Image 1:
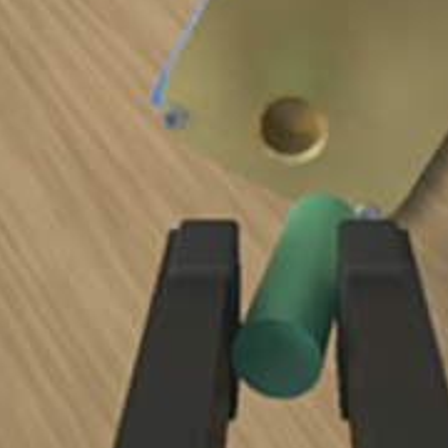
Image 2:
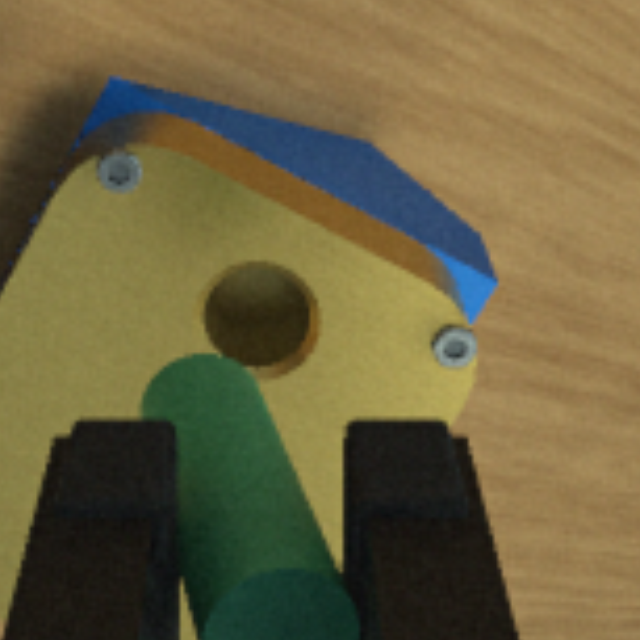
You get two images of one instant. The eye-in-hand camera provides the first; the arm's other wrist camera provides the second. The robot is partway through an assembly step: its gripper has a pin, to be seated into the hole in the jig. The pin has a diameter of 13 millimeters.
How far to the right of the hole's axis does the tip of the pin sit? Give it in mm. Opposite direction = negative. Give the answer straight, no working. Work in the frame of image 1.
5.5

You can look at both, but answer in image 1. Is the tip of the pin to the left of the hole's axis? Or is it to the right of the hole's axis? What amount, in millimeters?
5.5 mm right

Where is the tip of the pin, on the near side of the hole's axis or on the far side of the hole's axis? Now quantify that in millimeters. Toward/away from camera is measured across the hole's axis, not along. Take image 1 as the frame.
5.3 mm to the far side

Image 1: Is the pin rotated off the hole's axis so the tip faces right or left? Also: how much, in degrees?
11° right

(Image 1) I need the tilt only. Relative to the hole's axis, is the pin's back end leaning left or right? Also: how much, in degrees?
11° left

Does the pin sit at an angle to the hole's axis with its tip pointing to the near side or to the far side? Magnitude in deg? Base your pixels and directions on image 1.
0°
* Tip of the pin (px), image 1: (322, 225)
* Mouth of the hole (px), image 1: (290, 128)
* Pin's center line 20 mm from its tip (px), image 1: (304, 279)
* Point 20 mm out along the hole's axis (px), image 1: (291, 164)
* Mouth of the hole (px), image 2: (256, 321)
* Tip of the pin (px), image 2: (201, 411)
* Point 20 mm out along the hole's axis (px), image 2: (256, 389)
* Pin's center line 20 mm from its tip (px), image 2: (233, 503)
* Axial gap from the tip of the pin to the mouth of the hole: 36.4 mm
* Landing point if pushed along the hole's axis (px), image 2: (210, 283)
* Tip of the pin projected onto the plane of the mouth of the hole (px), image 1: (317, 150)

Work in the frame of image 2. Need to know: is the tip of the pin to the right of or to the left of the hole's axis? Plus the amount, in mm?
5.9 mm left
